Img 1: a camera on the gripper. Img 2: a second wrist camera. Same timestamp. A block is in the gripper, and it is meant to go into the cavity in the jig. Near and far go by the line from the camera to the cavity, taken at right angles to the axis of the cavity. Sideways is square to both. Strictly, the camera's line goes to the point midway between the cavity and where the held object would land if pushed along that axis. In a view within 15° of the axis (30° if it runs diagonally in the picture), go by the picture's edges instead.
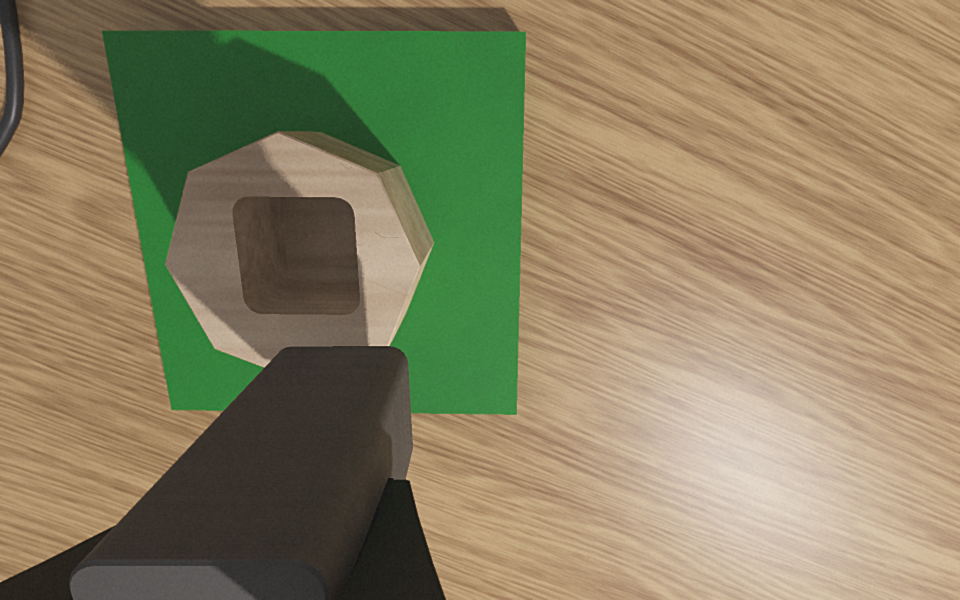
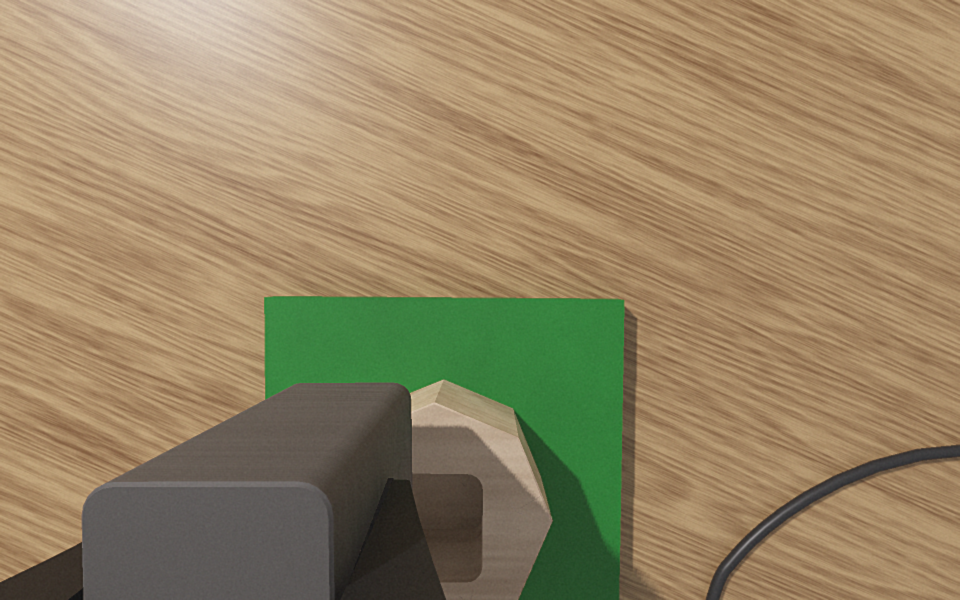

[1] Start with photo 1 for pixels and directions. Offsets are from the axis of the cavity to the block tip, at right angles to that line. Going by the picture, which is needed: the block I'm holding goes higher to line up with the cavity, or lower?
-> higher
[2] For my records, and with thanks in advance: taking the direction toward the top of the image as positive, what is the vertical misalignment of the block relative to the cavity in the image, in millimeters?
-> -31.7 mm
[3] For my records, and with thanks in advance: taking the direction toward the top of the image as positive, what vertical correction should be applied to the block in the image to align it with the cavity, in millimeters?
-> +31.7 mm
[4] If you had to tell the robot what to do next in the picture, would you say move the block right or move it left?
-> I'd say move it left.
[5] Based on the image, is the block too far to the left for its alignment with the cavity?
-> No
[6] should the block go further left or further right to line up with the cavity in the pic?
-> further left
